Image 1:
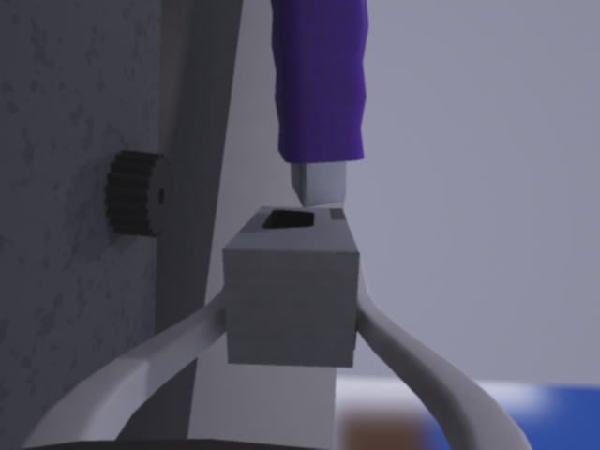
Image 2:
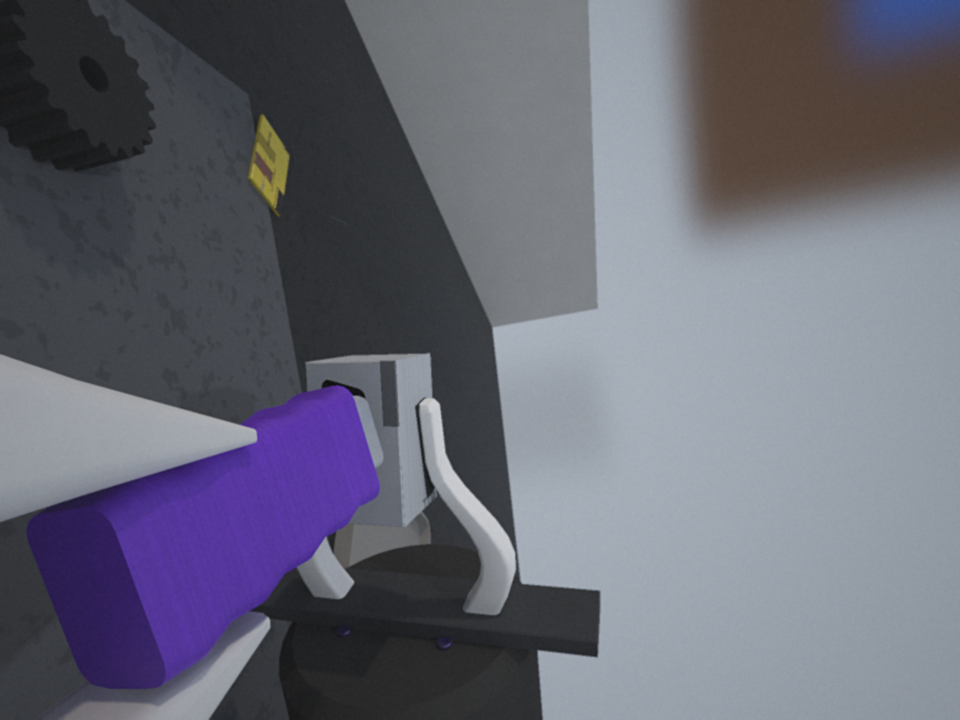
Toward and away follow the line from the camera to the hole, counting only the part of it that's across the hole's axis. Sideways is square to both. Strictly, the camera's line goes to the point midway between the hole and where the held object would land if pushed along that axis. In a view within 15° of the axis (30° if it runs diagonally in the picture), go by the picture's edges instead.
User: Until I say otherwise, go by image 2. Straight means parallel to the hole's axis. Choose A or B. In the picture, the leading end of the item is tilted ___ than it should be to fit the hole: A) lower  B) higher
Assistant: B

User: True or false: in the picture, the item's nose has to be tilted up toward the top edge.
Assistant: False

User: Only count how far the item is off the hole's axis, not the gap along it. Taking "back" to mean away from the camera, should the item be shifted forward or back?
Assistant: back

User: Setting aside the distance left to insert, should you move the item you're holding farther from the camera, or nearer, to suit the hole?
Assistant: Farther

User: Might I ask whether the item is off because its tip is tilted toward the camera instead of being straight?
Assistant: Yes

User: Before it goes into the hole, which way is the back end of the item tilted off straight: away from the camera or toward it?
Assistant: The back end is tilted 5° away from the camera.

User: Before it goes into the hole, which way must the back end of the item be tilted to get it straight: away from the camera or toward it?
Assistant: The back end must be tilted 5° toward the camera.

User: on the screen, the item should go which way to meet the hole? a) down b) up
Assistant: b

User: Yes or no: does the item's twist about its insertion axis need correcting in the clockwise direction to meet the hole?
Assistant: Yes

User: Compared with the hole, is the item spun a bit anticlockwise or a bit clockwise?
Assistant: anticlockwise

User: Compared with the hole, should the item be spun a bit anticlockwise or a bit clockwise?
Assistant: clockwise
